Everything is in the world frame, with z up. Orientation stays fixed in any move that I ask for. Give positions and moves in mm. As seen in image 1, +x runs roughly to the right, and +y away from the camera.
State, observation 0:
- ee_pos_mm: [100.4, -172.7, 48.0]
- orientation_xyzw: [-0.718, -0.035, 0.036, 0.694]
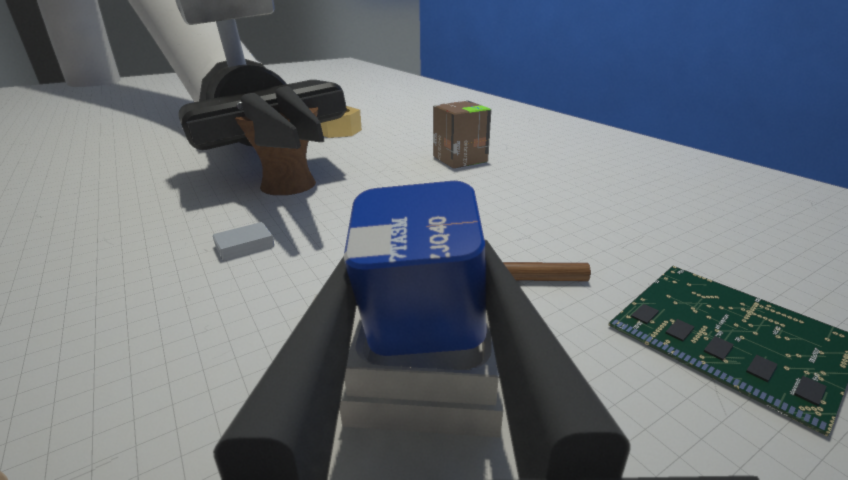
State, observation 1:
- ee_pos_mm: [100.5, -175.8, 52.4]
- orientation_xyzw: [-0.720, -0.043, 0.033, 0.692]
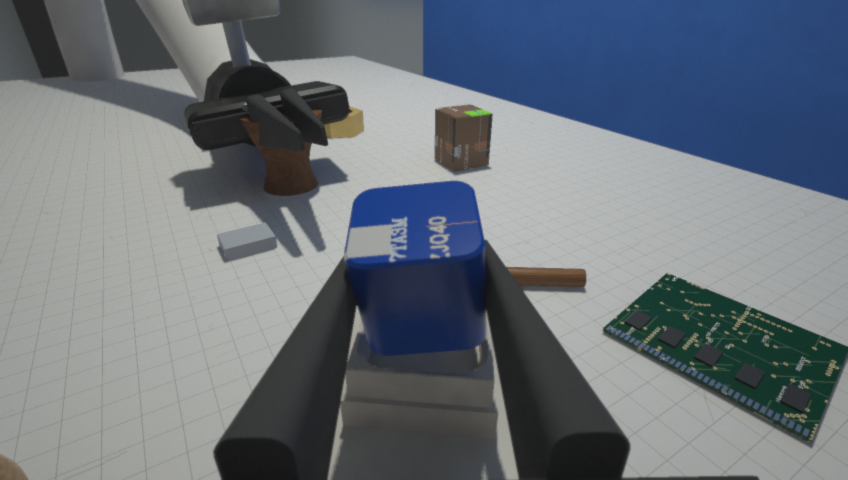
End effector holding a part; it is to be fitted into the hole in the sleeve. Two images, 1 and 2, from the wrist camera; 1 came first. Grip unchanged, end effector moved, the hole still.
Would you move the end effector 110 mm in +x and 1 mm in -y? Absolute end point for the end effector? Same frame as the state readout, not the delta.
[210.5, -176.8, 52.4]

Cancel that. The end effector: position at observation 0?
[100.4, -172.7, 48.0]

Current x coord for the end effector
100.5
